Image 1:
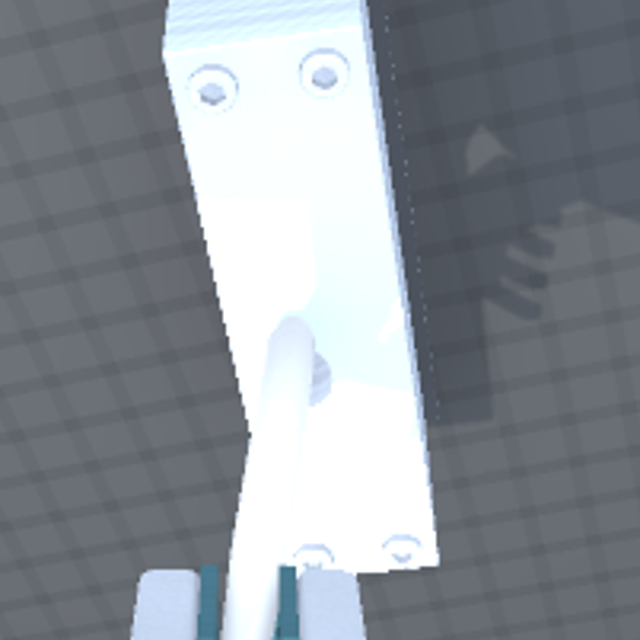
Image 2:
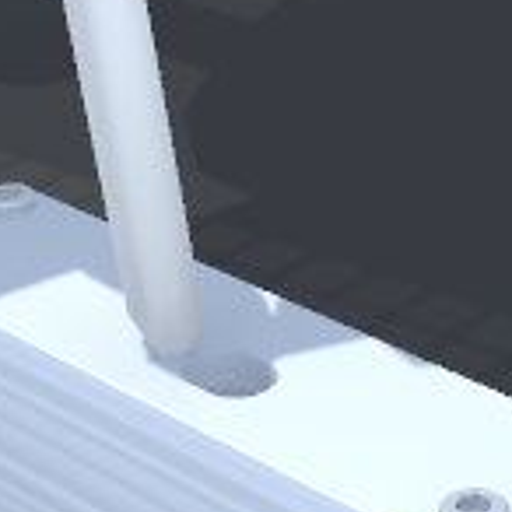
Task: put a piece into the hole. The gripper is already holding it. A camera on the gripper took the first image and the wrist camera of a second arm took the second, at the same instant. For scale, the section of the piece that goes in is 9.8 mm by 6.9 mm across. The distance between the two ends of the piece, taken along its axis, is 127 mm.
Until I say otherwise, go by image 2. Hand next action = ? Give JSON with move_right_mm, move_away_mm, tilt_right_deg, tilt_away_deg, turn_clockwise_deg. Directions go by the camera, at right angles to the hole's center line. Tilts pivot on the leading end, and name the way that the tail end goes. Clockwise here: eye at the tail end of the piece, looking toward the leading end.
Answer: {"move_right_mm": 6.0, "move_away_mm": -7.2, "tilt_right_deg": 5, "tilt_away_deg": 3, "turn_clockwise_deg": -13}
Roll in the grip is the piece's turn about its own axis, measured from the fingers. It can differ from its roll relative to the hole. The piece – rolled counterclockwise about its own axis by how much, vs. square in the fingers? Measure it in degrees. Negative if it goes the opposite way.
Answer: -3
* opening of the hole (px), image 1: (303, 379)
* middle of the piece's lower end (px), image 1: (293, 332)
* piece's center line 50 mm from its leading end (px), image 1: (252, 597)
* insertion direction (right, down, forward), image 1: [0.02, -0.63, 0.77]
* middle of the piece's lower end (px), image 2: (171, 342)
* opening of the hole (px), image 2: (229, 373)
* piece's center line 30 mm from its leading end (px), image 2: (123, 99)
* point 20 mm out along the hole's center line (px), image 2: (216, 204)
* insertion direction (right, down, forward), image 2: [0.08, 0.87, 0.48]
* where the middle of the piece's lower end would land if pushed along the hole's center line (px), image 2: (171, 345)
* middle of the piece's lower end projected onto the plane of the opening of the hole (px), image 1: (293, 330)
